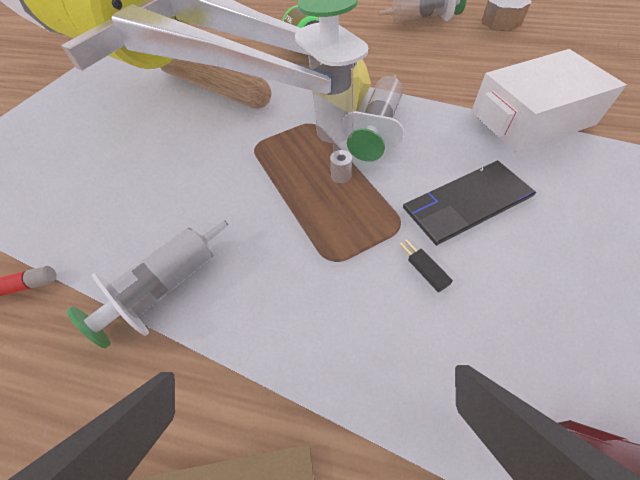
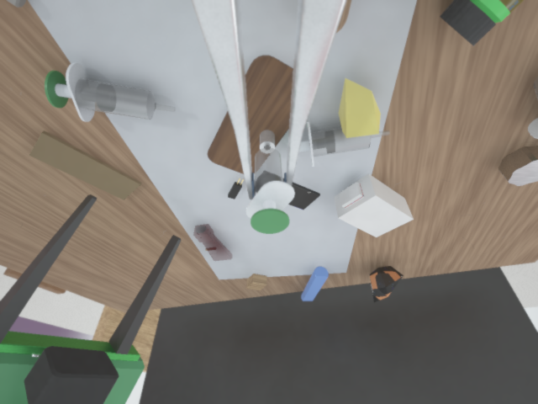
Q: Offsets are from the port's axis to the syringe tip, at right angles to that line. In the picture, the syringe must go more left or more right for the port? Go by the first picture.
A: More right
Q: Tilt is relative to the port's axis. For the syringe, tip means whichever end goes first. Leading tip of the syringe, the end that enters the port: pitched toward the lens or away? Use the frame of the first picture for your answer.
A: Toward the lens
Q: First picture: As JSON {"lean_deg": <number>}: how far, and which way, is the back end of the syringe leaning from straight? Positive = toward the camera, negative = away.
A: {"lean_deg": -2}
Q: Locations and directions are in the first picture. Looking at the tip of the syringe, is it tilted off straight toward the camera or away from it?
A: Toward
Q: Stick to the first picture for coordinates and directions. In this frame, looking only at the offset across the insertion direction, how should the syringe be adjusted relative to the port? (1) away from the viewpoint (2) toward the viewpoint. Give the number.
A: 2
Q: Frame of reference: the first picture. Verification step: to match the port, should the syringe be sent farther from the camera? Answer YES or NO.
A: NO
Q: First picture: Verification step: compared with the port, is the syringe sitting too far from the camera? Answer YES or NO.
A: YES
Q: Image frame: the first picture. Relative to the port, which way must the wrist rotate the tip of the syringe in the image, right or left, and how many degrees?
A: Left, 2 degrees
